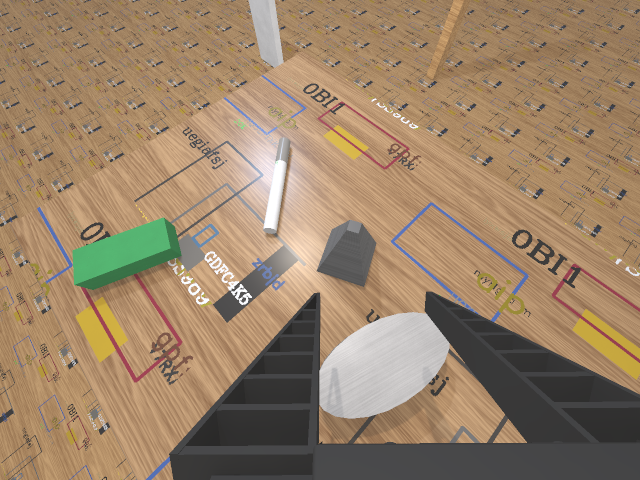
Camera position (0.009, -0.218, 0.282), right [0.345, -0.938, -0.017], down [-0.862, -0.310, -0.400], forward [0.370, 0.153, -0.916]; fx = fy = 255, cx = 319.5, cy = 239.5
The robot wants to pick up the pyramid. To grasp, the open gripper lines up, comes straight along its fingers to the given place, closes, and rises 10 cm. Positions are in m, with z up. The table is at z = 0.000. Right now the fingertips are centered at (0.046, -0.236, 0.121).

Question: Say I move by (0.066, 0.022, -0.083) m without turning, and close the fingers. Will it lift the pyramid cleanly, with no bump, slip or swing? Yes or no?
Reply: Yes
